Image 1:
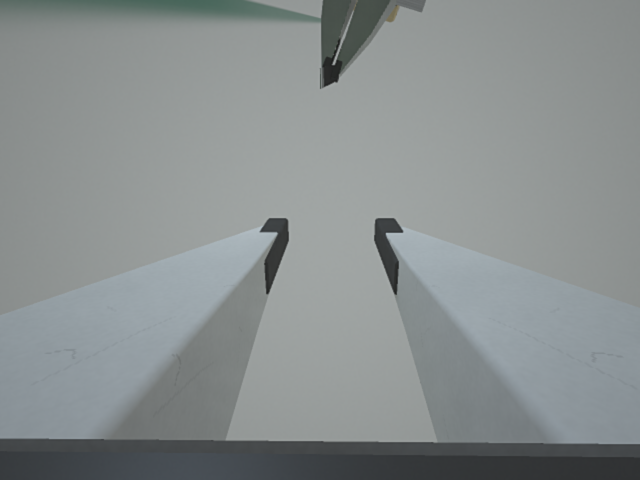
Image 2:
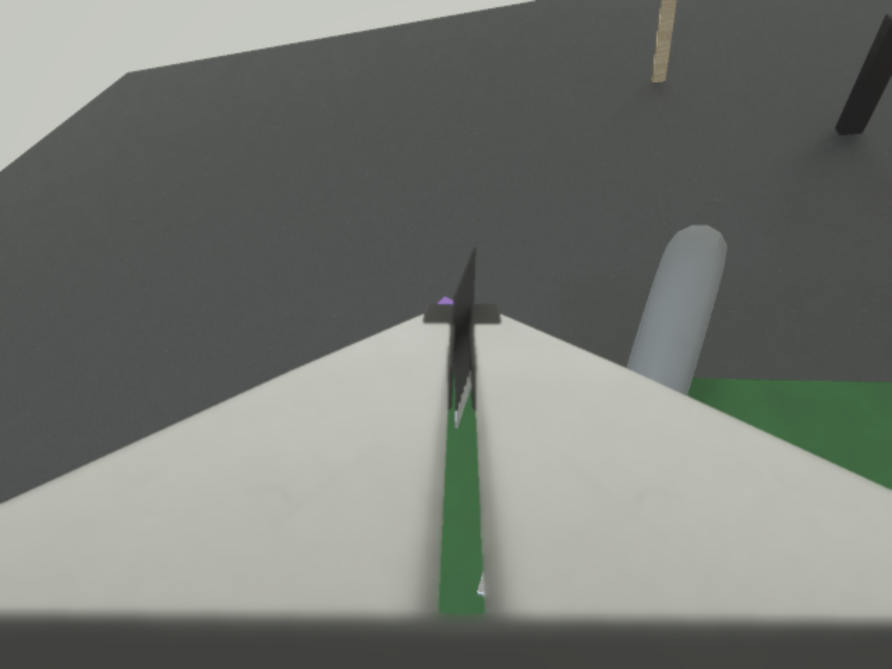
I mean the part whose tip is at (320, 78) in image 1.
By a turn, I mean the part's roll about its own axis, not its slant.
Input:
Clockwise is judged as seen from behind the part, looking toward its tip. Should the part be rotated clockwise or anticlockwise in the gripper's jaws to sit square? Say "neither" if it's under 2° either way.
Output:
anticlockwise
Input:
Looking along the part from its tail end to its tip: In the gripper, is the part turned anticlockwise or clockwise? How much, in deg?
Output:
16.2° clockwise
